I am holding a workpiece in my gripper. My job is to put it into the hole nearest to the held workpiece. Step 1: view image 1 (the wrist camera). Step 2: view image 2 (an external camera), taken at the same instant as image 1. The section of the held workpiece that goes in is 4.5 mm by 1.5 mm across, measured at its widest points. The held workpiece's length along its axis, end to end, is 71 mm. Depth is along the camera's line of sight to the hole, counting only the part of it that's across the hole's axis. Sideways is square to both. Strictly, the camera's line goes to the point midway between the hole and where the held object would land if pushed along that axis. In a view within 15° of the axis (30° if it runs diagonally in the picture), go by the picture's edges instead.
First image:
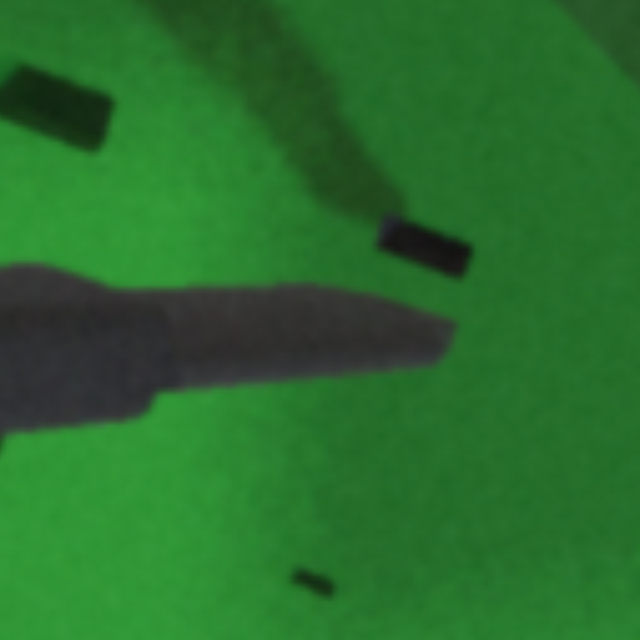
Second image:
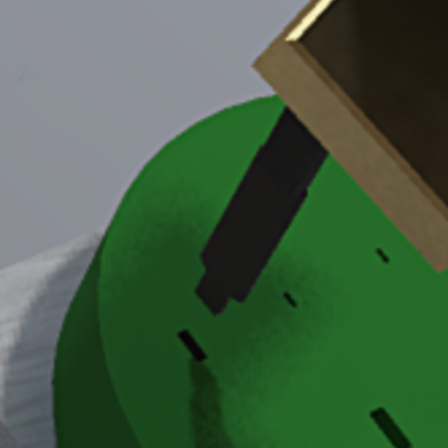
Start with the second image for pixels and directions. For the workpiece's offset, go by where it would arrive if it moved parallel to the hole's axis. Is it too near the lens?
No
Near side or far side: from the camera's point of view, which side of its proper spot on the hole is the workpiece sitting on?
Far side
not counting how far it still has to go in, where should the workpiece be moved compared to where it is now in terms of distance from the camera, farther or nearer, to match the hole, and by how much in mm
nearer, 3.5 mm
